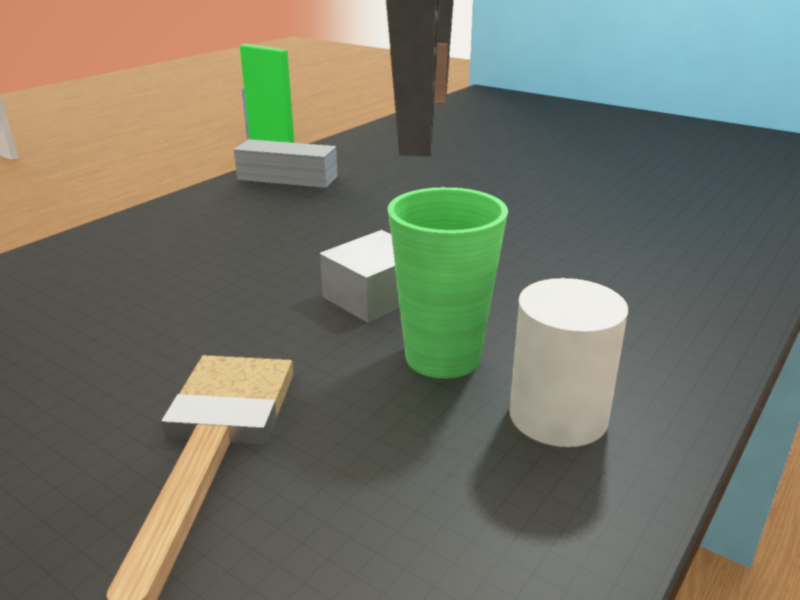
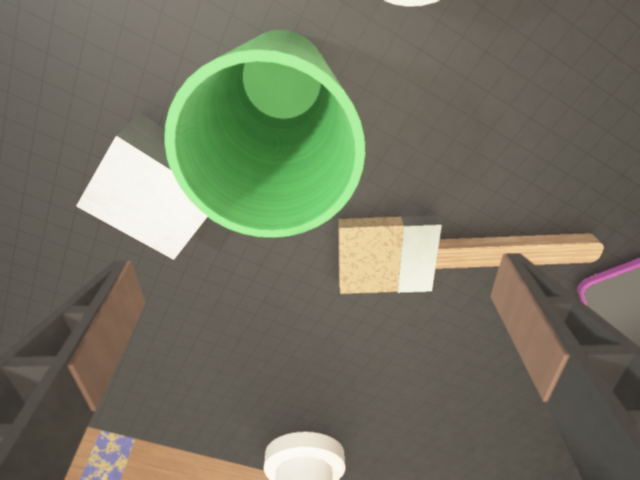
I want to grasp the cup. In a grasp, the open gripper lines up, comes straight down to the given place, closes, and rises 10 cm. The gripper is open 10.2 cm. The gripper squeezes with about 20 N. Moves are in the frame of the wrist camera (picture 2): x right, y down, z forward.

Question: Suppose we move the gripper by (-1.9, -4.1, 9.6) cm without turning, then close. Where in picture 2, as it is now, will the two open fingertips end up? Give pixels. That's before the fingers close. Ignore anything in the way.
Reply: (181, 183) and (381, 179)

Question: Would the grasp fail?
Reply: Yes.
